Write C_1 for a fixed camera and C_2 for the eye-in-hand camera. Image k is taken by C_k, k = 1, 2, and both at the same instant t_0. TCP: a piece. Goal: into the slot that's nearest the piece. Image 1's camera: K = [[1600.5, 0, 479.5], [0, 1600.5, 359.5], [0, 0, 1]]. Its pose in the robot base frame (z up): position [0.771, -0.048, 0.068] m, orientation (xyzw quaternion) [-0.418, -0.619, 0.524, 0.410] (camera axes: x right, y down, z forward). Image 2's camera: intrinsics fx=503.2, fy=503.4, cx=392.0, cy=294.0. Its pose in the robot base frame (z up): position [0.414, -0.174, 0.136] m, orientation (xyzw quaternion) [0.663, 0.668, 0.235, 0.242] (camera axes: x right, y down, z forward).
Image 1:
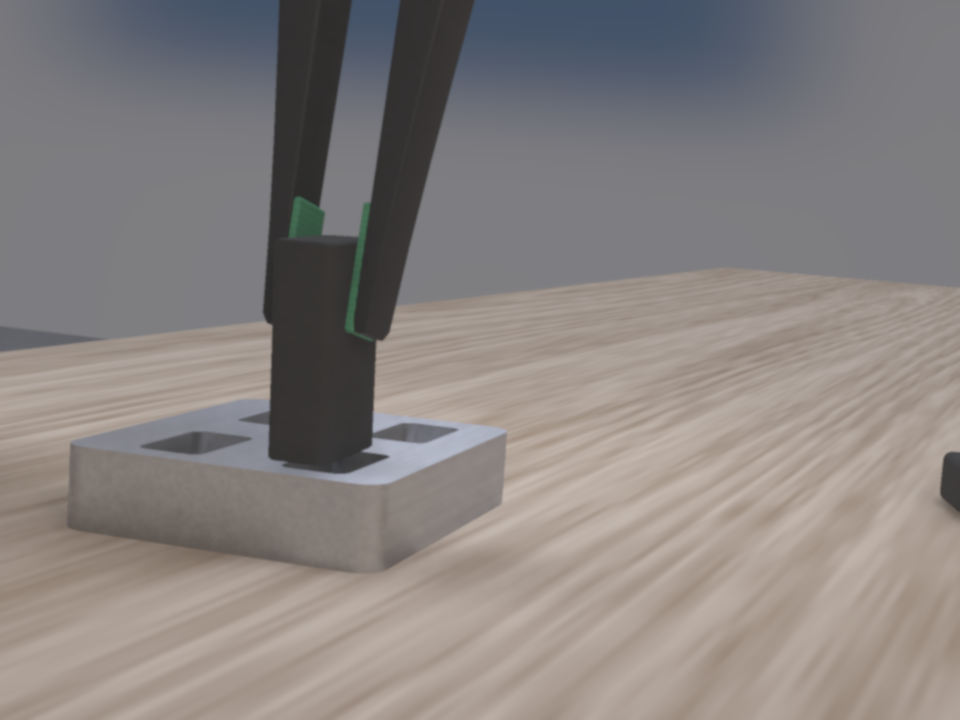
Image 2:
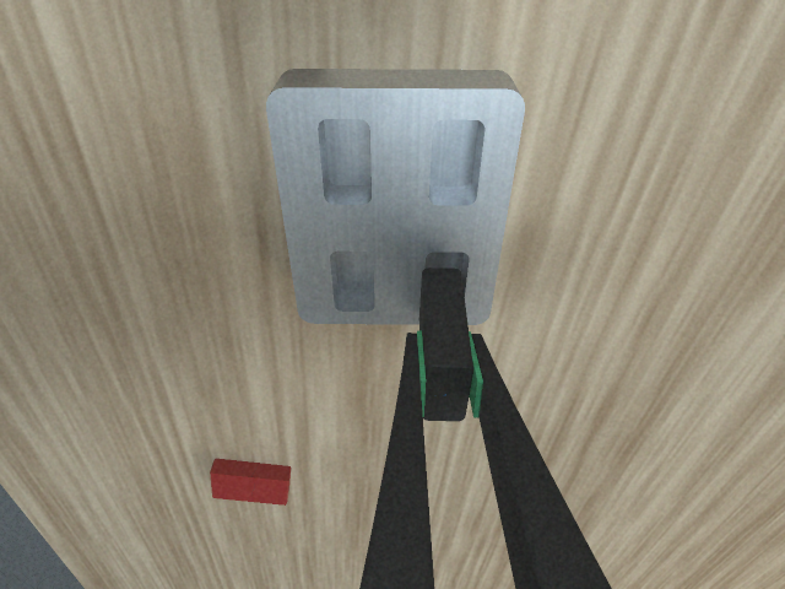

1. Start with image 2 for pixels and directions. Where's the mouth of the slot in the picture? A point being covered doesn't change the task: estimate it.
[445, 283]

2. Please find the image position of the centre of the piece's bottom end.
[439, 295]

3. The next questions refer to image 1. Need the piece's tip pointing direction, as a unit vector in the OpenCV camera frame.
[-0.05, 0.99, 0.13]

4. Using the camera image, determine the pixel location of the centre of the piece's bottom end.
[321, 453]

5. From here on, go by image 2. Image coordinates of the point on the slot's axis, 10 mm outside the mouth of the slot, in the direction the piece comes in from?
[447, 305]

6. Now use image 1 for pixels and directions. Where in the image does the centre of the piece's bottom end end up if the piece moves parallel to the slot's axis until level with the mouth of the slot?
[320, 462]

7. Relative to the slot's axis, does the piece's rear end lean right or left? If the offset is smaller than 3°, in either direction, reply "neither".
neither

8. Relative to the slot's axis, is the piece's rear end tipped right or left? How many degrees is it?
left, 1°

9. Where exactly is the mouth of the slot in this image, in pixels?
[337, 460]

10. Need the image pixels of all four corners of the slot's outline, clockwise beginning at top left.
[276, 466], [330, 447], [394, 455], [344, 475]

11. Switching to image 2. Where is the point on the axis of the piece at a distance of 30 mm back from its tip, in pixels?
[444, 370]

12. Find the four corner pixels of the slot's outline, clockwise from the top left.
[425, 251], [470, 252], [462, 312], [422, 312]

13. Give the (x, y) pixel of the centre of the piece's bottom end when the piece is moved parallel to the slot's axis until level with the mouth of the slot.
[439, 292]

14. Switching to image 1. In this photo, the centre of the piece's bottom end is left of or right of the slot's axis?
left

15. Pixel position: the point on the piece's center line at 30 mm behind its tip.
[327, 284]

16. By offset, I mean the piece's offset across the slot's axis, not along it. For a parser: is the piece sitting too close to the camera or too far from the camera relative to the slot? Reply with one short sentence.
It is too close to the camera.

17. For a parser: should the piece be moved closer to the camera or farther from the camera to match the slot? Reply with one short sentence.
It should be moved farther from the camera.
